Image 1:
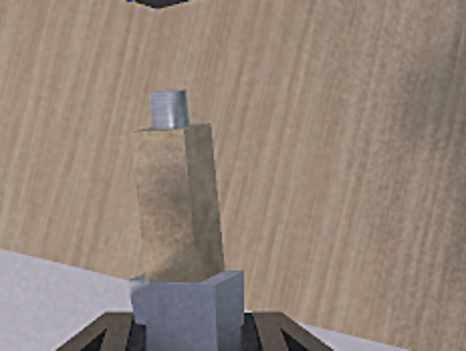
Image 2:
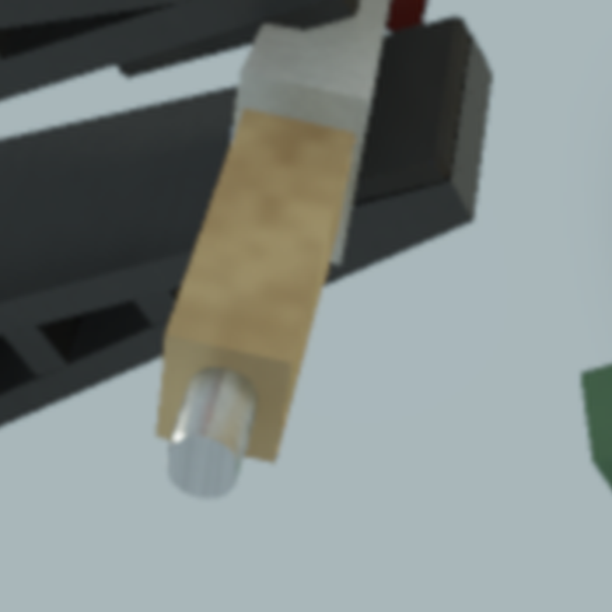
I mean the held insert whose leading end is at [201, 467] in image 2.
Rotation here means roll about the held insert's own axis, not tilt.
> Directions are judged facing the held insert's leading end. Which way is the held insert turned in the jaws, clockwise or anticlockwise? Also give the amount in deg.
clockwise, 32.0 deg
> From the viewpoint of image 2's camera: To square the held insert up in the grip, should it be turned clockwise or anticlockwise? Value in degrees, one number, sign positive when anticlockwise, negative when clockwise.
32.0
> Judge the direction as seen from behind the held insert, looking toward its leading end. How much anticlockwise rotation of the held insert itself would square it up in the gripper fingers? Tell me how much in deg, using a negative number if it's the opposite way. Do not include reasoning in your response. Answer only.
-32.0
